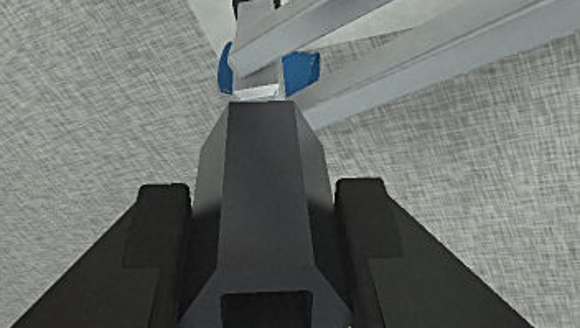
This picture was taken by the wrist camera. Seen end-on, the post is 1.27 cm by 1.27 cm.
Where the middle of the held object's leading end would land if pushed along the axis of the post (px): (260, 95)
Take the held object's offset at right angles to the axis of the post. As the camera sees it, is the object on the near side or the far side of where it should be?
the near side
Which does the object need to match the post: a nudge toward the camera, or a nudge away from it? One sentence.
It needs a nudge away from the camera.
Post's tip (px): (260, 112)
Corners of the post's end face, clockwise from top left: (236, 98), (277, 91), (284, 126), (245, 133)
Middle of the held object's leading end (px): (262, 146)
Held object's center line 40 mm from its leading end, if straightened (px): (266, 290)
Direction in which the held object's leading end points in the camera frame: [-0.07, -0.55, 0.83]
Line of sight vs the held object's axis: 34°
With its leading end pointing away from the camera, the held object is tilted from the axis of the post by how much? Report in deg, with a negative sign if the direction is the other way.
0
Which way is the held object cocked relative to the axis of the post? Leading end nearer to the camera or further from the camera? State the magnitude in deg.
0°
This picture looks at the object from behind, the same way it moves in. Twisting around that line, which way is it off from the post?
Clockwise.
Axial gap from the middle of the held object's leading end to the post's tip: 23.2 mm
